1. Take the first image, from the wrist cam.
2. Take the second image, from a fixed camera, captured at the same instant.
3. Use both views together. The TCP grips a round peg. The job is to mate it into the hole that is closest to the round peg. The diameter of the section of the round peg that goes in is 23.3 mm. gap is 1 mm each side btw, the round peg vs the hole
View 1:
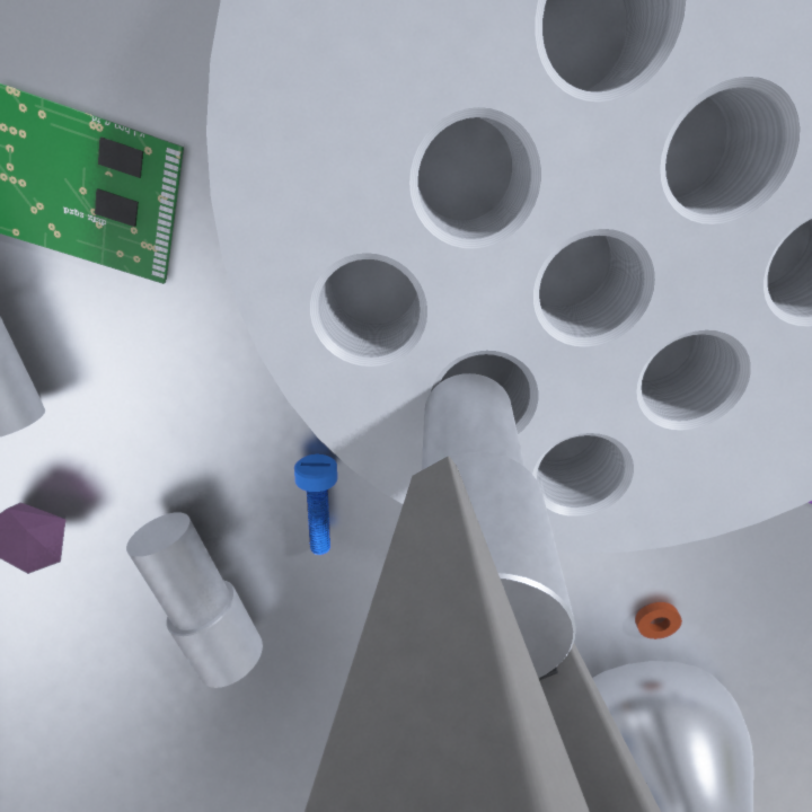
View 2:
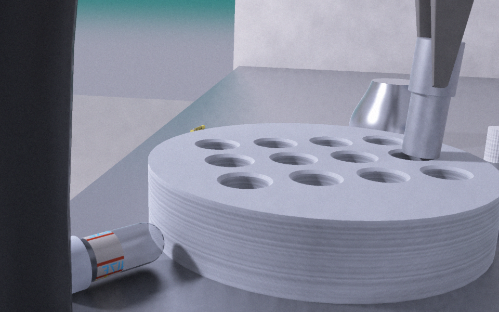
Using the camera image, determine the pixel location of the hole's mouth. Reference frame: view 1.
(483, 400)

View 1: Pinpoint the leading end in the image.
(467, 412)

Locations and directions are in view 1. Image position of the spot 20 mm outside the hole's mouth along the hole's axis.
(494, 440)

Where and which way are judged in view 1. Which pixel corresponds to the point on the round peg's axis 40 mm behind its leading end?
(476, 511)

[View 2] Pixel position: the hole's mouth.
(411, 154)

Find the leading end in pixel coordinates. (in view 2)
(420, 153)

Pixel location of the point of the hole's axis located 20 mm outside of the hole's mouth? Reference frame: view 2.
(415, 123)

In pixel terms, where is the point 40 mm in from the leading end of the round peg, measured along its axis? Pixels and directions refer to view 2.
(431, 90)

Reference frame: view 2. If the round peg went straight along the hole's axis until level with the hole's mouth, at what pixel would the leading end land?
(420, 155)

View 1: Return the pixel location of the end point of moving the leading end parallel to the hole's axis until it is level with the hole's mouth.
(467, 410)

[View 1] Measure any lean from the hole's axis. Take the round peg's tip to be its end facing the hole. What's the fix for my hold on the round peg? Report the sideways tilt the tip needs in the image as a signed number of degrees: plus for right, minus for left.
-3°

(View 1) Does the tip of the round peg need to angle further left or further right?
Further left

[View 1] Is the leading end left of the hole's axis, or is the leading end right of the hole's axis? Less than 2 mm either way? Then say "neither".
left

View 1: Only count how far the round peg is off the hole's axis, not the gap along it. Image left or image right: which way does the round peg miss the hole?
Image left

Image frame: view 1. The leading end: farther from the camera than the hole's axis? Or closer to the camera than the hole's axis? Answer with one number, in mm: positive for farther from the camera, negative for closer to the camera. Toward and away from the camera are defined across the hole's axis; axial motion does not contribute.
1.9

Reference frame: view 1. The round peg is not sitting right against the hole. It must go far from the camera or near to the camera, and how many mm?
Near to the camera, by 1.9 mm.

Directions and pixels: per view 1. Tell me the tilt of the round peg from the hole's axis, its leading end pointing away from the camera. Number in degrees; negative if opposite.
-1

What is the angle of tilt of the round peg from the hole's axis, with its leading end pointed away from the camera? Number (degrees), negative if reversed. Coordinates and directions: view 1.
-1
